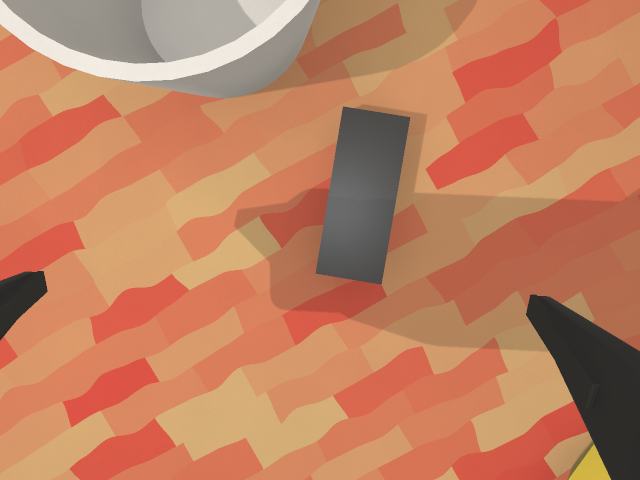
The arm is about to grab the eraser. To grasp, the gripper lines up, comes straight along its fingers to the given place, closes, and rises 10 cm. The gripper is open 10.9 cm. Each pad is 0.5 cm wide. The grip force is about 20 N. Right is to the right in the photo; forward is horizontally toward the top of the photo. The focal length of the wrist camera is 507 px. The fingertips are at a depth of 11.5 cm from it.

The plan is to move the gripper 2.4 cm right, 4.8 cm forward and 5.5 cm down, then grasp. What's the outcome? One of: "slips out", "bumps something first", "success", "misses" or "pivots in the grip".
success

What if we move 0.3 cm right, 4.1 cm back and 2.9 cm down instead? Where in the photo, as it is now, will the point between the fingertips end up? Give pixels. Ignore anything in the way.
(306, 416)
